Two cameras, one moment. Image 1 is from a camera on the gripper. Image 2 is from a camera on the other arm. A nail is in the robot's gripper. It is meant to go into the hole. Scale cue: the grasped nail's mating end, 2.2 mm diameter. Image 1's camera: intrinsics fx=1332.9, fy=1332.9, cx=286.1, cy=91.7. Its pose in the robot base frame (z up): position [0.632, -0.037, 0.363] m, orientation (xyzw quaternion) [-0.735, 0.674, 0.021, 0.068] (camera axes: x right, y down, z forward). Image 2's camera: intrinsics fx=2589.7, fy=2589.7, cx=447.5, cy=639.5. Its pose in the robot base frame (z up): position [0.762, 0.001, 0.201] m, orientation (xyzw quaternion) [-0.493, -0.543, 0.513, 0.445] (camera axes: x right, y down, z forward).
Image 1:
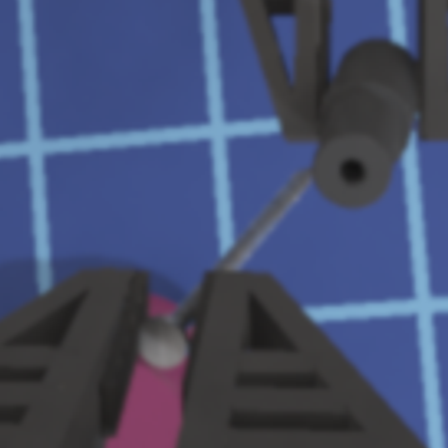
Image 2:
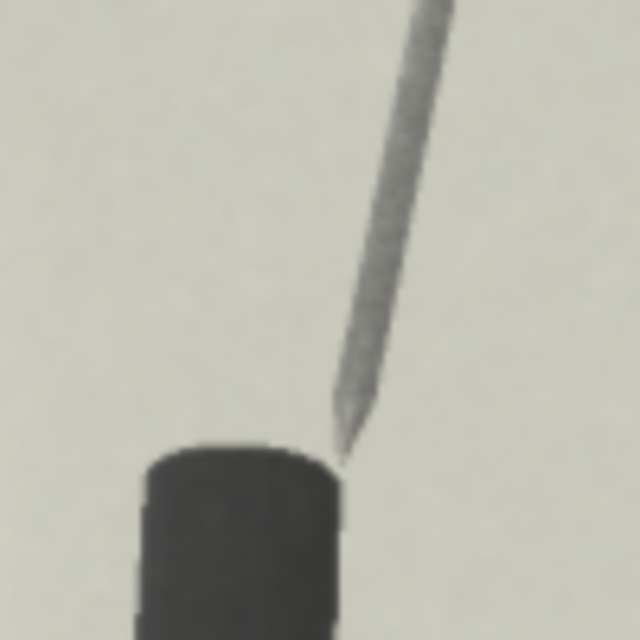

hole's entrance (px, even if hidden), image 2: (243, 475)
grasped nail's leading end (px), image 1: (310, 169)
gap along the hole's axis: 0.6 mm
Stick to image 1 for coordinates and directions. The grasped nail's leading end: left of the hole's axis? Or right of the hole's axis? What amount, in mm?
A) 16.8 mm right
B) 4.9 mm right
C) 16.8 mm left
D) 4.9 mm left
D
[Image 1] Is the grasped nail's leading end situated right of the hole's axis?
no
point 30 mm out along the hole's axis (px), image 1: (321, 274)
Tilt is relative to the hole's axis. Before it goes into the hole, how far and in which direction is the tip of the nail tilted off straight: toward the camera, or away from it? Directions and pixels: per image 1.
3° toward the camera
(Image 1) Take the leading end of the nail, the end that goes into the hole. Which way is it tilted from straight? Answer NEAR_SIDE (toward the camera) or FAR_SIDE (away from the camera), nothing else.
NEAR_SIDE
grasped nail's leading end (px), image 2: (341, 461)
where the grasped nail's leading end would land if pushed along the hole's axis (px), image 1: (311, 167)
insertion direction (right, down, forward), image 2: [-0.02, 0.96, -0.28]
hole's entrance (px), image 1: (351, 172)
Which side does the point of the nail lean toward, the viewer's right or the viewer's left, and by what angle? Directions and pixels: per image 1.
The viewer's right, 9°
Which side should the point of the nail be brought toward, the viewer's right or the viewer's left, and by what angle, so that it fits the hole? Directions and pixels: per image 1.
The viewer's left, 9°
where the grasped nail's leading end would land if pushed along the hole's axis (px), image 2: (340, 472)
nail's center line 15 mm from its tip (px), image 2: (396, 192)
